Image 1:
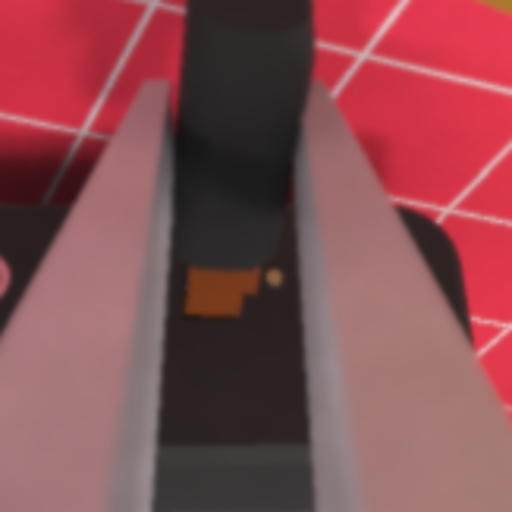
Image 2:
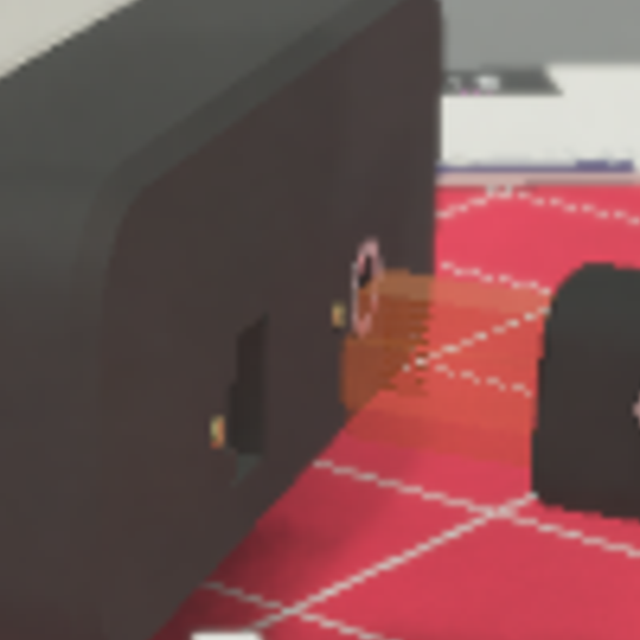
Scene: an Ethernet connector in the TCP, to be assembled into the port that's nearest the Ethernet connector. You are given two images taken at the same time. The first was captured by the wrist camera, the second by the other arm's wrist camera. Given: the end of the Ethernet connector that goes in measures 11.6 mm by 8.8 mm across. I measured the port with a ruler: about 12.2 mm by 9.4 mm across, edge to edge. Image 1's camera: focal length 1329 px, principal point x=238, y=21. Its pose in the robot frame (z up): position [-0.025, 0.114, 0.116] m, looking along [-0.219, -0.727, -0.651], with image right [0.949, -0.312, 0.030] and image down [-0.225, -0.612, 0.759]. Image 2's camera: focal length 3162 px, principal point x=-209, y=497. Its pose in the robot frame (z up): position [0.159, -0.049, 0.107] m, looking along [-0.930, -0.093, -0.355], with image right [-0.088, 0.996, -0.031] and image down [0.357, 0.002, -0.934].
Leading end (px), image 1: x=212, y=275
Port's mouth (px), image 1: x=210, y=278
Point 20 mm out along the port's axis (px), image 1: x=215, y=196
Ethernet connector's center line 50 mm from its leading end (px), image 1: x=251, y=11
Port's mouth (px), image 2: x=251, y=398
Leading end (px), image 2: x=363, y=353
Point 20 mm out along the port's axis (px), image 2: x=506, y=429
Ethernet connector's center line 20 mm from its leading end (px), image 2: x=625, y=392
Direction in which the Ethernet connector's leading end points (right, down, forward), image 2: [-0.88, -0.16, 0.45]
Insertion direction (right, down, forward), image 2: [-0.90, -0.13, 0.42]
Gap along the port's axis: 8.8 mm
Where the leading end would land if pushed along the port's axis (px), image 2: x=252, y=340
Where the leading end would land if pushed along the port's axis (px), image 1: x=210, y=309
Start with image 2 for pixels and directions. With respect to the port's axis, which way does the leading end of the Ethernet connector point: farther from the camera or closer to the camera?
Farther
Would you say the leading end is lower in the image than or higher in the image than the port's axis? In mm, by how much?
Higher, 4.4 mm
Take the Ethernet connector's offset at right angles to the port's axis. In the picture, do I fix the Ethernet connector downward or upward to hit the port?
Fix it downward in the picture.
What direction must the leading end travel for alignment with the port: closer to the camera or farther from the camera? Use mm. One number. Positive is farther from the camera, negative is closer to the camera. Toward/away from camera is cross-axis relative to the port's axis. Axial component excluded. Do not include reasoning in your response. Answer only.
1.5
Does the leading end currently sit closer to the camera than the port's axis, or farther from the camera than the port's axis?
Closer
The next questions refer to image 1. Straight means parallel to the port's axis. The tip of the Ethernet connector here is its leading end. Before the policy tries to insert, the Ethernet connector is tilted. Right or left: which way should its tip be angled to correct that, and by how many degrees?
Right, 2.5 degrees
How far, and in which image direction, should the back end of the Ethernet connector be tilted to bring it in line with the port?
2.5° to the left
